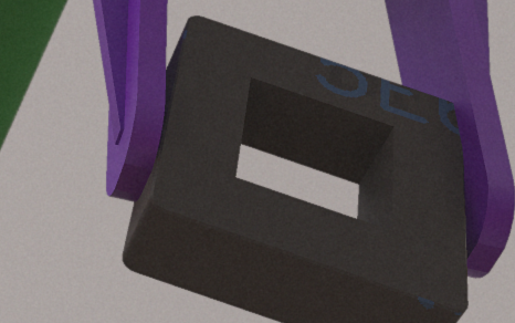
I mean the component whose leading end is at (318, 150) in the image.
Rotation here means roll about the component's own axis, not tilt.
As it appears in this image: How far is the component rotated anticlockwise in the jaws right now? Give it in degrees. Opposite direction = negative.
-7
